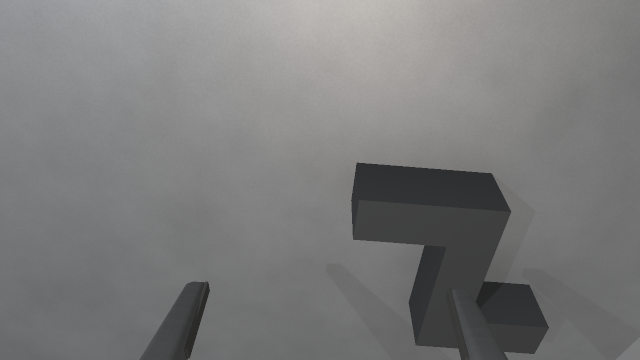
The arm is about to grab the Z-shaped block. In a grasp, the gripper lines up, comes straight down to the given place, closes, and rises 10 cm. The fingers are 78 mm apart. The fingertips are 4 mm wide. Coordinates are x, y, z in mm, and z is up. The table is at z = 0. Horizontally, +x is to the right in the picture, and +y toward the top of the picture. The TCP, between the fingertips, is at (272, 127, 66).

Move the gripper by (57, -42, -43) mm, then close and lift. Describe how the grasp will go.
It's held firmly, and lifts cleanly.
